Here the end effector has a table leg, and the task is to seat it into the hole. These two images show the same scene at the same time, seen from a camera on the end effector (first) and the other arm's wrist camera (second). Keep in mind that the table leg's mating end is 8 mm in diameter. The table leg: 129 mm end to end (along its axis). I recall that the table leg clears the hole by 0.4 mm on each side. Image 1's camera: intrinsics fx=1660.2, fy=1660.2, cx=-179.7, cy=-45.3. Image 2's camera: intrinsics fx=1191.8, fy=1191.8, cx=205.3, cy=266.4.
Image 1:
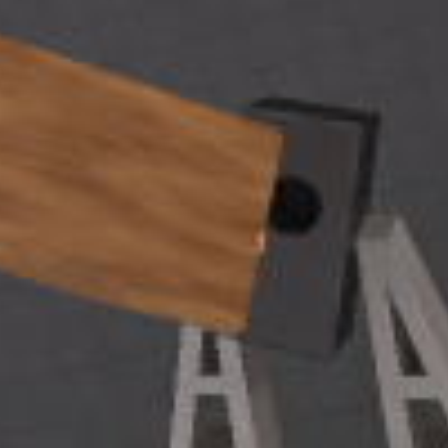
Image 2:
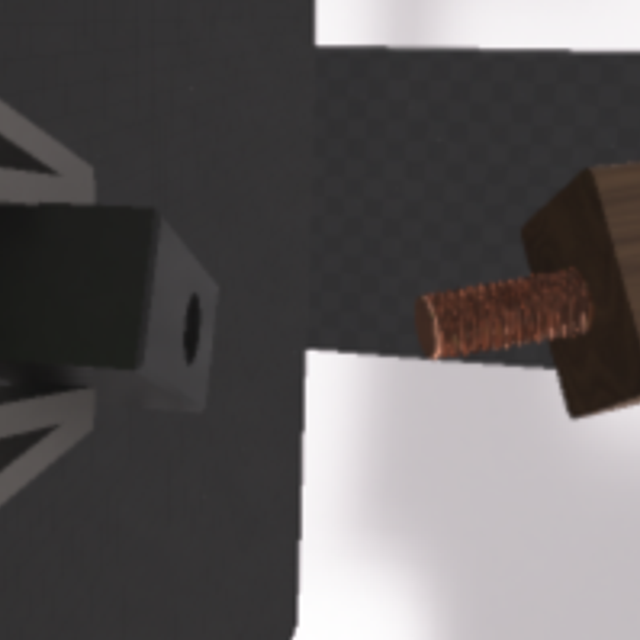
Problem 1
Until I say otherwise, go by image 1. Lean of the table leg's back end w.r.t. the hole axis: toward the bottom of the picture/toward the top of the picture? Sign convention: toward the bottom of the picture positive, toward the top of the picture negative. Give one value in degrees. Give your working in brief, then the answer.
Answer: Tip at [237, 235]
50 mm back along its center line: [35, 167]
If it were straight, that would be at [139, 305]
The difference has a component of 124.5 px toward the top of the picture
At about 9.19 px/mm, that's 124.5 / 9.19 = 13.5 mm
Its back end leans asin(13.5 / 50) = 16° that way, so its tip points toward the bottom of the picture
Final answer: -16

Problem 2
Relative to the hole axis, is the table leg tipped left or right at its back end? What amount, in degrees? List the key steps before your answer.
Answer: Tip at [237, 235]
50 mm back along its center line: [35, 167]
If it were straight, that would be at [139, 305]
The difference has a component of 113.5 px left
At about 8.93 px/mm, that's 113.5 / 8.93 = 12.7 mm
Its back end leans asin(12.7 / 50) = 15° that way, so its tip points right
Final answer: Left, 15 degrees

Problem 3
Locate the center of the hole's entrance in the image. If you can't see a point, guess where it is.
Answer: [290, 205]

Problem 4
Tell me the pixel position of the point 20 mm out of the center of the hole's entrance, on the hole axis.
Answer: [264, 224]

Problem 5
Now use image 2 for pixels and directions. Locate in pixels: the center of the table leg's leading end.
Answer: [424, 328]

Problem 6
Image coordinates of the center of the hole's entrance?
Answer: [192, 329]

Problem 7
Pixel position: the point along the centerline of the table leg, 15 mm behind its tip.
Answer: [548, 306]

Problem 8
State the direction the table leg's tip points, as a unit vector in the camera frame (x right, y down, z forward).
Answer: [-0.98, 0.16, -0.10]

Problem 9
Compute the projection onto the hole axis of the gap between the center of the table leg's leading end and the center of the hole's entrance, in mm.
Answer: 27.4 mm

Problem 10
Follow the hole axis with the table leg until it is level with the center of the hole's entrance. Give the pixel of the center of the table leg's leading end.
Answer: [192, 311]

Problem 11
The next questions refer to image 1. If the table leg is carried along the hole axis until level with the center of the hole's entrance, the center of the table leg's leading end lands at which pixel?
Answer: [276, 208]

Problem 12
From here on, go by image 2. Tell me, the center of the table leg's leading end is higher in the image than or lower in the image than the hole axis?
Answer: Higher
